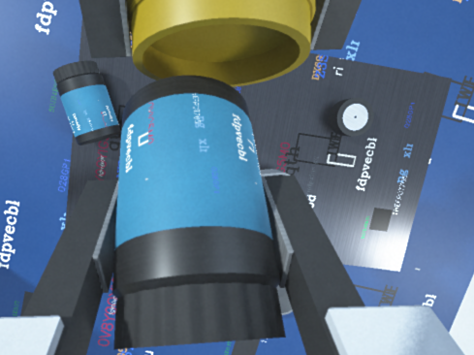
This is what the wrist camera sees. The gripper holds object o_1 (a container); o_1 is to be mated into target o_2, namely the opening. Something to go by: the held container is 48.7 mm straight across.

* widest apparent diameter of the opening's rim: 158 px
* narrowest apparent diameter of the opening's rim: 61 px
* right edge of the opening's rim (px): (296, 60)
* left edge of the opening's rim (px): (143, 65)
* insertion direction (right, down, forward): [-0.02, -1.00, -0.02]
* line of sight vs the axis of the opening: 69.4°
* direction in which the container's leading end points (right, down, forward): [-0.06, -0.89, 0.46]
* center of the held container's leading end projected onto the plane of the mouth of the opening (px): (185, 79)
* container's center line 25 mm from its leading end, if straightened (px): (187, 183)
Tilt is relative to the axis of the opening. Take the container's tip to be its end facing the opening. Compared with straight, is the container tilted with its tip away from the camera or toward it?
It's tilted with its tip away from the camera.
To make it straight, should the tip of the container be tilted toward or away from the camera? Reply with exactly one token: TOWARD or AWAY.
TOWARD
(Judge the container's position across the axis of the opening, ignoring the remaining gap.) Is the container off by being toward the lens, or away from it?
Away from the lens, 16.6 mm.
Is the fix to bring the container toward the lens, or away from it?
Toward the lens, 16.6 mm.
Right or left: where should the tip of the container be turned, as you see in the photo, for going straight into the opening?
right
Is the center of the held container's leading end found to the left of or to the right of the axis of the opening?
left
